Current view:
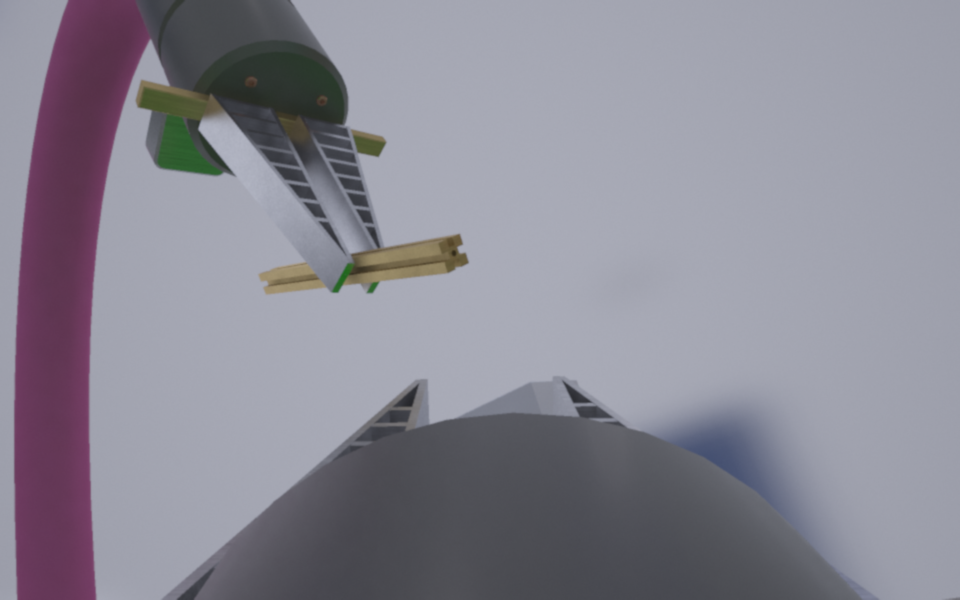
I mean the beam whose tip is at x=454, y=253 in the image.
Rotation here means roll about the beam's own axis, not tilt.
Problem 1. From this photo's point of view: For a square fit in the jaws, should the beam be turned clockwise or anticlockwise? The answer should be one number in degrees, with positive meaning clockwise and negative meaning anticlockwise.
22
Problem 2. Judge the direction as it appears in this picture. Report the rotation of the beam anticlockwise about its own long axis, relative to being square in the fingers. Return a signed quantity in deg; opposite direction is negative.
22
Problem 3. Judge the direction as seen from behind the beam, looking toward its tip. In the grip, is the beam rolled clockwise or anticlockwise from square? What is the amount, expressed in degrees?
clockwise, 22 deg
